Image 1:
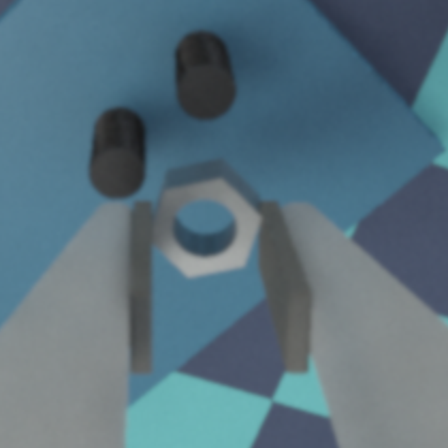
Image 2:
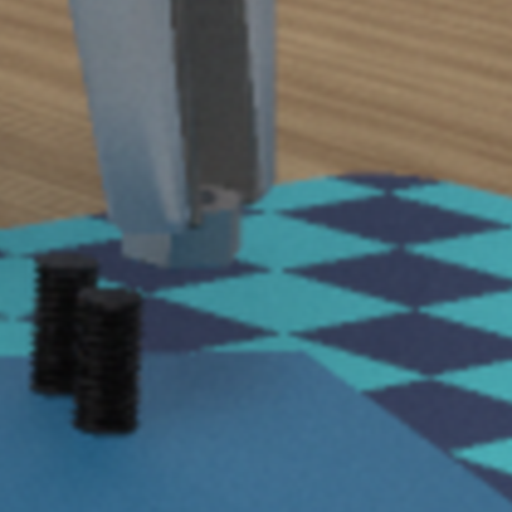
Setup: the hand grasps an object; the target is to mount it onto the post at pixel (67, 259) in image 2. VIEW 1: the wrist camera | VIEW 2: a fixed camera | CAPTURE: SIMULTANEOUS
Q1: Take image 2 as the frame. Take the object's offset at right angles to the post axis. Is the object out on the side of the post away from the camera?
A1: No
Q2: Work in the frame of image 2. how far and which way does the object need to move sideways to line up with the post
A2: 13.3 mm left
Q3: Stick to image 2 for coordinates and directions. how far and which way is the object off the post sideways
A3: 13.3 mm right
